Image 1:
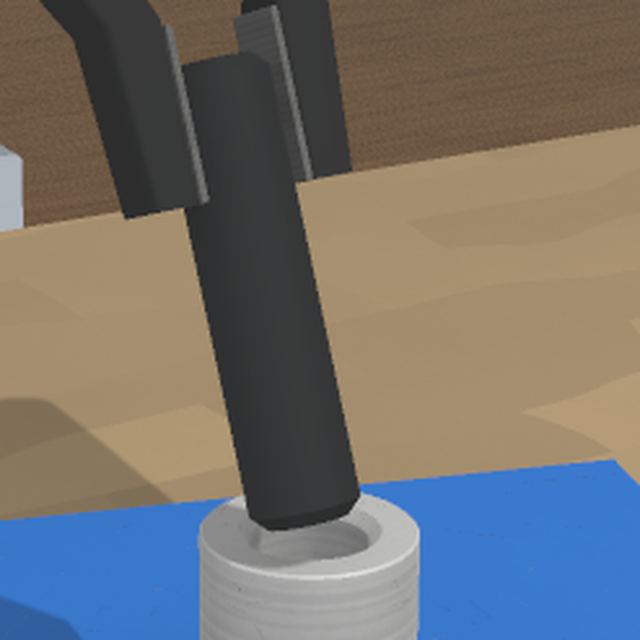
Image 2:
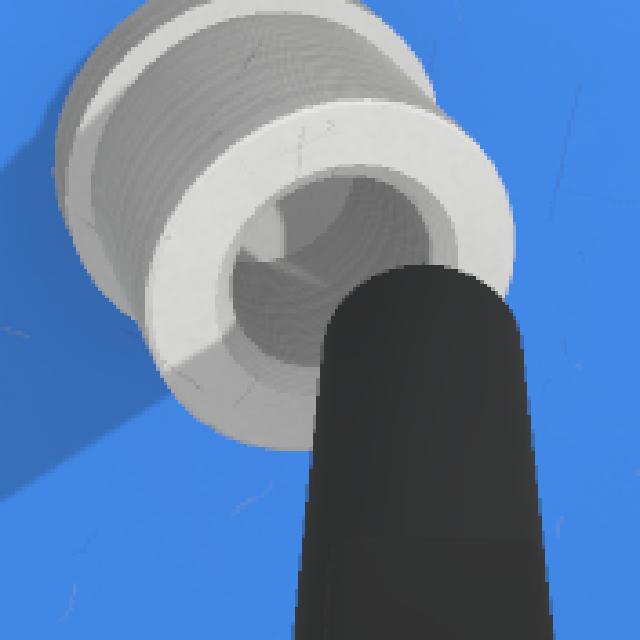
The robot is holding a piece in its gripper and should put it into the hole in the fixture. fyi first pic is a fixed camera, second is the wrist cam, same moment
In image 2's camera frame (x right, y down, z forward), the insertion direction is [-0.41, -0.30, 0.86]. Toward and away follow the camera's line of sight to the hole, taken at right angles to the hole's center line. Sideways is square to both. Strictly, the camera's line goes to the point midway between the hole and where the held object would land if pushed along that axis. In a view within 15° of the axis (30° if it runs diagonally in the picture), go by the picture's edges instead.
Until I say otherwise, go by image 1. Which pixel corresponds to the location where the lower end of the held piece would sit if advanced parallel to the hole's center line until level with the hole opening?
(307, 549)
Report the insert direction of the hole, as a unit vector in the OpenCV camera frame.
[0.01, 0.94, 0.33]
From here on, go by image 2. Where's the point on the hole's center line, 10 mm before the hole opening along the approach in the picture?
(385, 346)
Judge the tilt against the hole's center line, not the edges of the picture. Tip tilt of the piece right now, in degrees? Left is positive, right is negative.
-18.2°
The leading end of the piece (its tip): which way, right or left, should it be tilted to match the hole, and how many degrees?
Left, 18.2°
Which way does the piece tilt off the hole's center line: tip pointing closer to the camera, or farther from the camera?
Farther
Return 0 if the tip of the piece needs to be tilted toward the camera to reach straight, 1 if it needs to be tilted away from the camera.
0
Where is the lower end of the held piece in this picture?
(422, 339)
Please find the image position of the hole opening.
(340, 282)
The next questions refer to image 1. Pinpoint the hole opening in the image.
(309, 529)
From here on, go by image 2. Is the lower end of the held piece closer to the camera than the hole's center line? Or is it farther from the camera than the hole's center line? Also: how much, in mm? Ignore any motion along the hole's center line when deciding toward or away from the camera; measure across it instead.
5.9 mm farther
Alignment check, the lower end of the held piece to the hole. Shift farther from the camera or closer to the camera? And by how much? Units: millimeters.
5.9 mm closer
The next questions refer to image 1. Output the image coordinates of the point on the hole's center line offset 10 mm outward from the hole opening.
(309, 459)
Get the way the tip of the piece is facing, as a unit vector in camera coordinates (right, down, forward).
[0.21, 0.98, 0.03]
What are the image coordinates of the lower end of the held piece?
(308, 521)
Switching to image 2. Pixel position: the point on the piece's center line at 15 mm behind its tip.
(422, 456)
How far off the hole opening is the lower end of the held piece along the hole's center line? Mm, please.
4.0 mm
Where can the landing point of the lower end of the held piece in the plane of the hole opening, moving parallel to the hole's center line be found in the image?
(403, 314)
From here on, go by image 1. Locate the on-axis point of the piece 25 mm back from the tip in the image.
(268, 333)
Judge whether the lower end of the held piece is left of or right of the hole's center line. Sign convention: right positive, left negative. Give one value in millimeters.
-0.1
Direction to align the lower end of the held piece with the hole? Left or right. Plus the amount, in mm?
0.1 mm right
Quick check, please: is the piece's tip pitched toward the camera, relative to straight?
Yes
